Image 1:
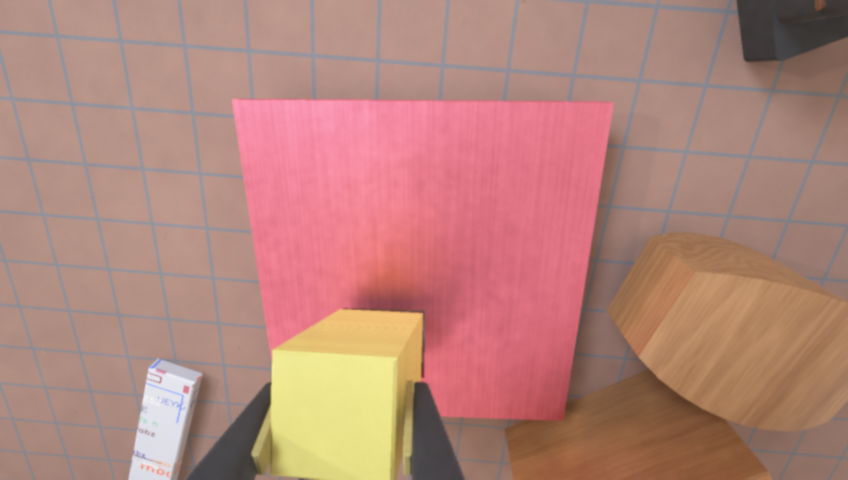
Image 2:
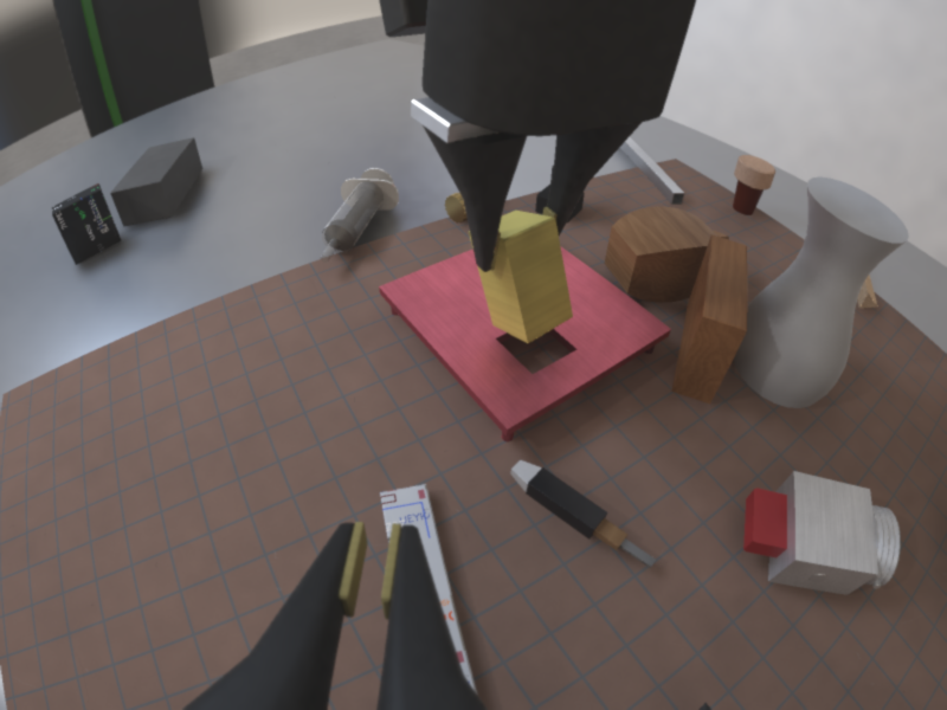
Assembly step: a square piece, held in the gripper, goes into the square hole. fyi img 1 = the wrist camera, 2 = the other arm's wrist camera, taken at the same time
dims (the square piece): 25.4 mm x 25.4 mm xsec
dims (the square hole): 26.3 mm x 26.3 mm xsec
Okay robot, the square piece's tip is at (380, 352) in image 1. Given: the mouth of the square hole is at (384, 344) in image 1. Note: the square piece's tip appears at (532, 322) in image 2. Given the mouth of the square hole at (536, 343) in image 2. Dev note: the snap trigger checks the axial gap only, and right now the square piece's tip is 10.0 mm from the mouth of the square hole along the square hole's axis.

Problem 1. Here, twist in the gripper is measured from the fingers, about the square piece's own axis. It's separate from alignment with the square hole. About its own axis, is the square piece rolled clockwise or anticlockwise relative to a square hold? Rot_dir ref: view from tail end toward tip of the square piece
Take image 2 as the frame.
Clockwise
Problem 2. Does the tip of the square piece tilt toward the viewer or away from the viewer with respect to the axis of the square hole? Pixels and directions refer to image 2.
Toward
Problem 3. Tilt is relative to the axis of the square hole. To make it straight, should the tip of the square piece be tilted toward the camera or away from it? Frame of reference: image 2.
The tip should be tilted 12° away from the camera.
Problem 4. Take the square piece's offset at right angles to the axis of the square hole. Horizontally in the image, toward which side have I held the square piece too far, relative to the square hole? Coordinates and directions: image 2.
The left.
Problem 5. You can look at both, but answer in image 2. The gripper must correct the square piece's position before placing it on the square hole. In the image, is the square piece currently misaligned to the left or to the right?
To the left
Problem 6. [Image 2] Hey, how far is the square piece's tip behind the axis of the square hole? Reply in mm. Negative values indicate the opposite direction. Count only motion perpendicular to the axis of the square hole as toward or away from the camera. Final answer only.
2.8
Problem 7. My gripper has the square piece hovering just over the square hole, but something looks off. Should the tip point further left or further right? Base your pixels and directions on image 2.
Further left.
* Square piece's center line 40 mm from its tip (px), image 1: (340, 405)
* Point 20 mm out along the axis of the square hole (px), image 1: (375, 385)
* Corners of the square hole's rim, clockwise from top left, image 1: (342, 308), (425, 310), (424, 377), (347, 375)
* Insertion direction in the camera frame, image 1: [0.04, -0.36, 0.93]
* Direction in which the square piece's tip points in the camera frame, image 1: [0.11, -0.02, 0.99]
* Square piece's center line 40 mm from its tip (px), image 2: (513, 237)
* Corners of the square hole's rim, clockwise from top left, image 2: (495, 338), (539, 316), (577, 349), (532, 374)
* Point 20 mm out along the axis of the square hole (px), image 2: (540, 310)
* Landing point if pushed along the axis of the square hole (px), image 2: (530, 338)
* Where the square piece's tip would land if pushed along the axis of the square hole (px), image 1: (384, 333)
